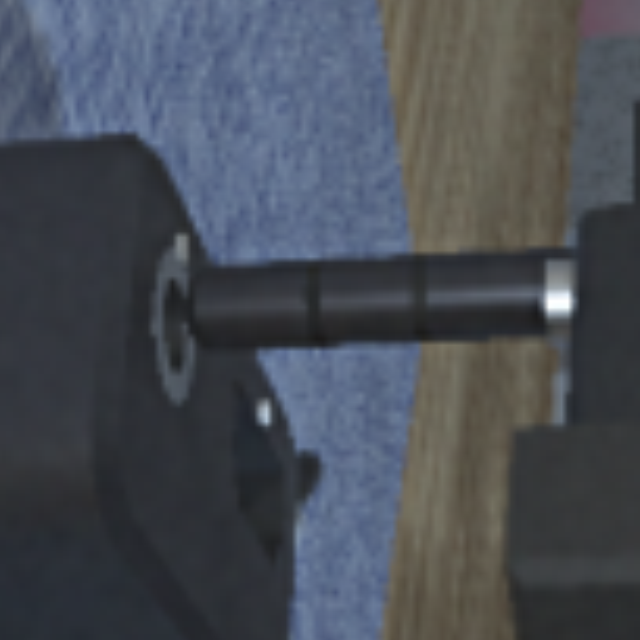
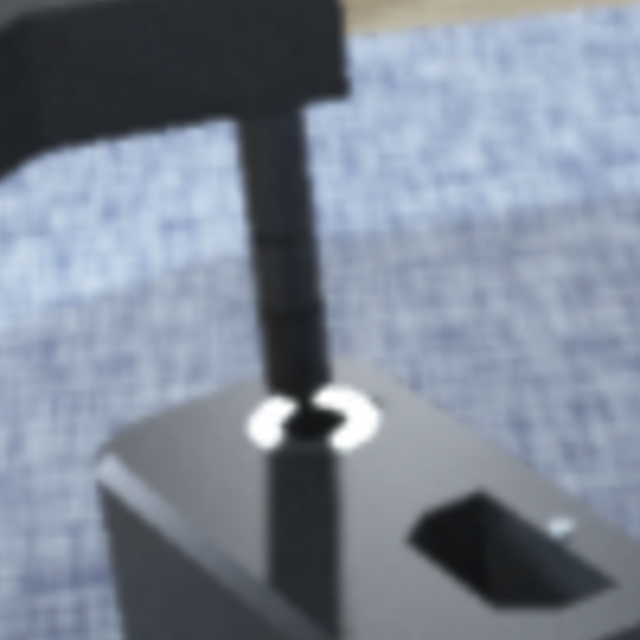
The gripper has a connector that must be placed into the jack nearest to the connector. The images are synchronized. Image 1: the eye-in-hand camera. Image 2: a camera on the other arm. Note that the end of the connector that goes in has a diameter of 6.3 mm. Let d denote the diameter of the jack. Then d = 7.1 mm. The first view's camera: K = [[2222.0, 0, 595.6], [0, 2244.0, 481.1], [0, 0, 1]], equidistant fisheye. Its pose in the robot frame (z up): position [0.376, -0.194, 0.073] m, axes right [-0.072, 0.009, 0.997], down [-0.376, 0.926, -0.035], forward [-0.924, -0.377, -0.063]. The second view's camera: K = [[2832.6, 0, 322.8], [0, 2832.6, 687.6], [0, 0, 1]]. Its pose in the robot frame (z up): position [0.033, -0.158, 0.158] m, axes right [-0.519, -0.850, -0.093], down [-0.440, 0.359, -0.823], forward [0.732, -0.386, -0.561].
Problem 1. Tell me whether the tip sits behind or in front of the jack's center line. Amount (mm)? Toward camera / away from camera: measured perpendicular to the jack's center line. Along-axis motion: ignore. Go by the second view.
Behind, 2.0 mm
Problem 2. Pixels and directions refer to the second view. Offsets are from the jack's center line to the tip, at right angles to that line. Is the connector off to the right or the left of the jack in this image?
The left
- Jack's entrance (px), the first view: [174, 325]
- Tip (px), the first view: [192, 309]
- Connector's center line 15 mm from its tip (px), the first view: [396, 299]
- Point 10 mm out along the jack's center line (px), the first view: [307, 319]
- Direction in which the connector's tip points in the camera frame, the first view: [-1.00, 0.04, 0.06]
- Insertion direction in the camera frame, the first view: [-1.00, 0.04, 0.06]
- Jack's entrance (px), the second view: [314, 422]
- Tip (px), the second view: [299, 394]
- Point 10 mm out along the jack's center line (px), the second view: [303, 324]
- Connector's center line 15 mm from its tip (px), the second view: [283, 245]
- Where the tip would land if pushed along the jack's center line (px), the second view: [302, 412]
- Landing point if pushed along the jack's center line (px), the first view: [167, 310]
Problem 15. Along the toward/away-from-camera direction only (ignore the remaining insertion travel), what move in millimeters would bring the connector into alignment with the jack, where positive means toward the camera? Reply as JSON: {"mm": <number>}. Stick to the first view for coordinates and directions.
{"mm": -2.0}
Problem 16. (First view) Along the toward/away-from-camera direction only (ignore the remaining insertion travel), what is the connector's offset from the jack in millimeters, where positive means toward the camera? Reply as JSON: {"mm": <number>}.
{"mm": 2.0}
